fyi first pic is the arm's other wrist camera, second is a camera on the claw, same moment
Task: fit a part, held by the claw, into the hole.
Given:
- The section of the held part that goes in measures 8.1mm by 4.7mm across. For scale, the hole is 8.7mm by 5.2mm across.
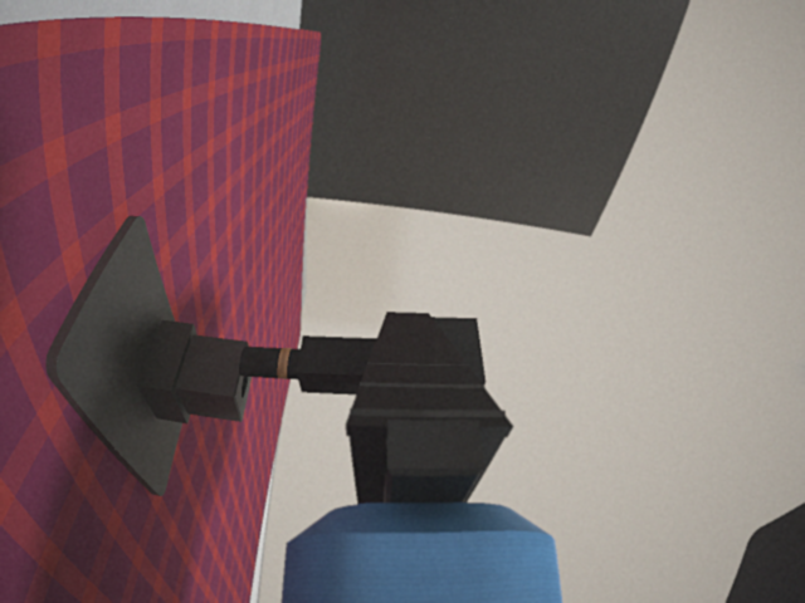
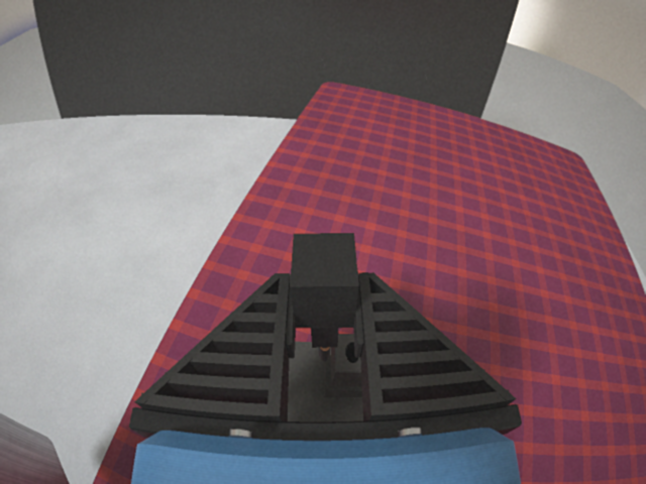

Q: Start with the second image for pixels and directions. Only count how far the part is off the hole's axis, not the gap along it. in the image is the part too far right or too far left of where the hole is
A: too far left
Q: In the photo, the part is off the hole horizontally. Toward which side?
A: The left side
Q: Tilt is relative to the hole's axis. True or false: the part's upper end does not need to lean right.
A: false
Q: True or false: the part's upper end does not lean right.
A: true
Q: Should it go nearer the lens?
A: No
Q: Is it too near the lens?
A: Yes
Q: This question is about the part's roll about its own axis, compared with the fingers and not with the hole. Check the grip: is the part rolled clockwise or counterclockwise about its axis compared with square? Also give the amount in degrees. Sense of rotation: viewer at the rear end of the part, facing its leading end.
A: 0 deg
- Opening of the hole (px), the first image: x=245, y=382
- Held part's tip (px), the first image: x=242, y=361
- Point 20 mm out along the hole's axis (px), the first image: x=321, y=390
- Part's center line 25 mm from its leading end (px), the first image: x=347, y=366
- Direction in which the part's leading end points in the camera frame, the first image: [-1.00, -0.03, -0.04]
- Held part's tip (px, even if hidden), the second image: x=324, y=351
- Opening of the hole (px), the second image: x=352, y=352
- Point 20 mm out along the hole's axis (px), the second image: x=362, y=327
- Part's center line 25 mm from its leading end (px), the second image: x=324, y=318
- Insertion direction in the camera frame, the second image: [-0.09, 0.67, 0.73]
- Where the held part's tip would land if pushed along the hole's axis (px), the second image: x=324, y=352
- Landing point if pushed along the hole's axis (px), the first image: x=238, y=360
